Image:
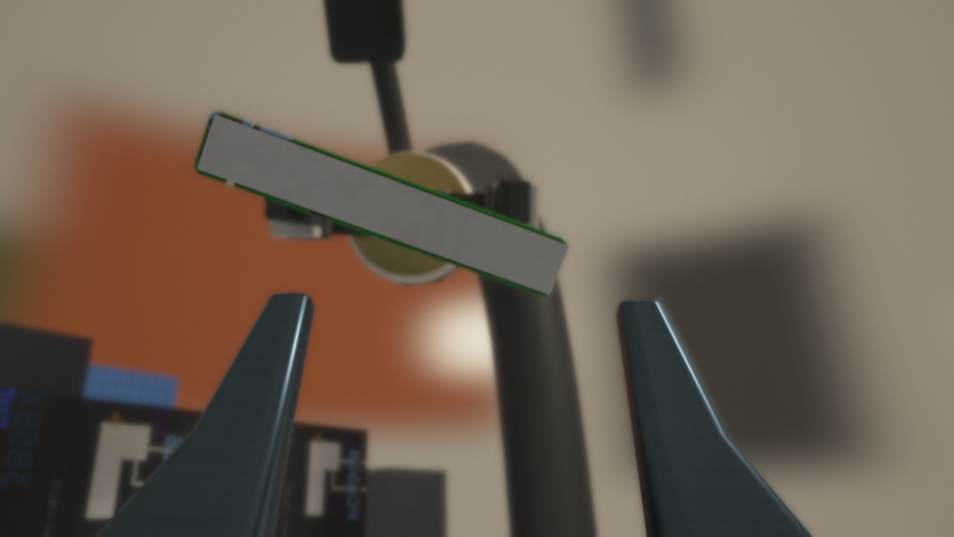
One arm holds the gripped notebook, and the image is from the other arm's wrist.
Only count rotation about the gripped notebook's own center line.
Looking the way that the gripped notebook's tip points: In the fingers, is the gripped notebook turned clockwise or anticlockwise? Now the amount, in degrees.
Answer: 19° anticlockwise
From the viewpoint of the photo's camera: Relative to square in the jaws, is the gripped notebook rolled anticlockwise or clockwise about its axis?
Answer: Clockwise
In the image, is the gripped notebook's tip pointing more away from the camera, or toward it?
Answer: Toward
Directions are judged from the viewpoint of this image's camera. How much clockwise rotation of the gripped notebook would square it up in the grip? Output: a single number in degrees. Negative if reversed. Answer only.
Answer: -19
